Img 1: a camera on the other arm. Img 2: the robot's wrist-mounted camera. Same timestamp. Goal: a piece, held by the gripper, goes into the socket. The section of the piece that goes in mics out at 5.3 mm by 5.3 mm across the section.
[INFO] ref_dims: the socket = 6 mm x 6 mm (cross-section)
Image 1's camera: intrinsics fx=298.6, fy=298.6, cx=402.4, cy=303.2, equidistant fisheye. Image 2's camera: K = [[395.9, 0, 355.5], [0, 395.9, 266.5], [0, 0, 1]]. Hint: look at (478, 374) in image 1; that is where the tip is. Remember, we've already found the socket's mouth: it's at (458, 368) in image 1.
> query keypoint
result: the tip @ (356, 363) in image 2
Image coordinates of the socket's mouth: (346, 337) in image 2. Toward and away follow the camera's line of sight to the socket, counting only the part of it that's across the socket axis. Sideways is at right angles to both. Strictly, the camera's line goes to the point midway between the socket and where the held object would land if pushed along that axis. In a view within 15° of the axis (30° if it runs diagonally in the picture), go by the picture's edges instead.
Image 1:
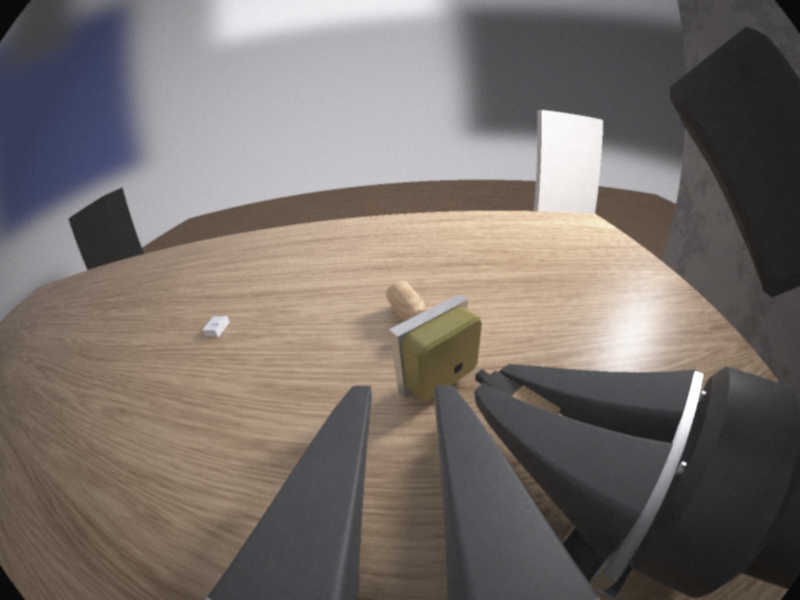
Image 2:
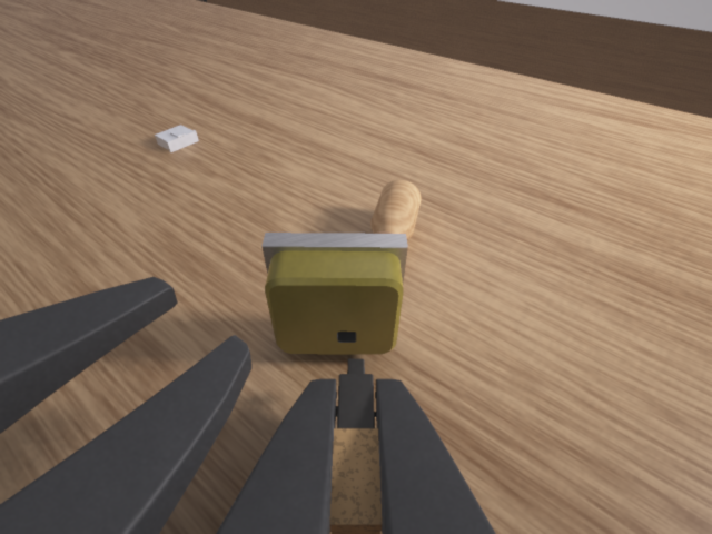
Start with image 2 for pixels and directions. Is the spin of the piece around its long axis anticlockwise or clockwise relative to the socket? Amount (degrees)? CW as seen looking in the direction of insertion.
Unclear from this view: probably between 8° clockwise and 21° anticlockwise. A closer look or another angle would help.
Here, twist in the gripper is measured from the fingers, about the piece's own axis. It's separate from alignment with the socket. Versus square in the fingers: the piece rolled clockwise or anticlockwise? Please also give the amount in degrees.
Unclear from this view: probably between 23° clockwise and 6° anticlockwise. I'd look again from closer, or from another side.
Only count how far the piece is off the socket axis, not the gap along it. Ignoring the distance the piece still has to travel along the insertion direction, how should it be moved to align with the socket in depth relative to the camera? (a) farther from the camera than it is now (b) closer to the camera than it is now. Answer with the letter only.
a
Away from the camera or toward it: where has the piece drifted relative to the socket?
Toward it
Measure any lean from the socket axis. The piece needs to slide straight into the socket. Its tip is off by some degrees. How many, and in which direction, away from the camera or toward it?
4 degrees, away from the camera.
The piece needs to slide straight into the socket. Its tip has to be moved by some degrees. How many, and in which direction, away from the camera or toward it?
4 degrees, toward the camera.
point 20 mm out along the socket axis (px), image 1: (486, 389)
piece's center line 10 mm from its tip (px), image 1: (493, 384)
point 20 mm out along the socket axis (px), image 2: (345, 391)
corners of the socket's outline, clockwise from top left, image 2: (337, 331), (355, 331), (355, 342), (338, 342)
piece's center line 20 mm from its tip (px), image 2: (356, 423)
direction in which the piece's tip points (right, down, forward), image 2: [0.00, -0.65, 0.76]
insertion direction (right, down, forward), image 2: [0.00, -0.69, 0.72]
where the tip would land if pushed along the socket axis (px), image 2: (356, 333)
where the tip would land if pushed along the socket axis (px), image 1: (462, 363)
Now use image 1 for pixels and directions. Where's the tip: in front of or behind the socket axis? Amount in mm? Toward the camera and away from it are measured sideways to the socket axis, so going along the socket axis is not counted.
0.3 mm behind
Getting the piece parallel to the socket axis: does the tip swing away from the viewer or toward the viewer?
toward
